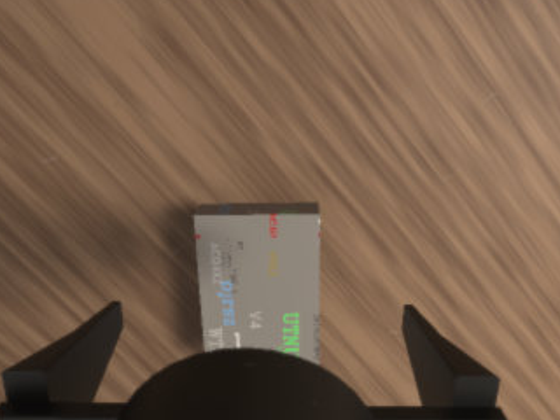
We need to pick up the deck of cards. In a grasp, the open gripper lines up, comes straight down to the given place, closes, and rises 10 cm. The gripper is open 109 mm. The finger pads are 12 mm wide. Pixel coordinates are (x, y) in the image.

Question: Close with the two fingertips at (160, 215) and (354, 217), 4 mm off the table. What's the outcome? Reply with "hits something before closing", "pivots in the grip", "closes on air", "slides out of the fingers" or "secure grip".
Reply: secure grip
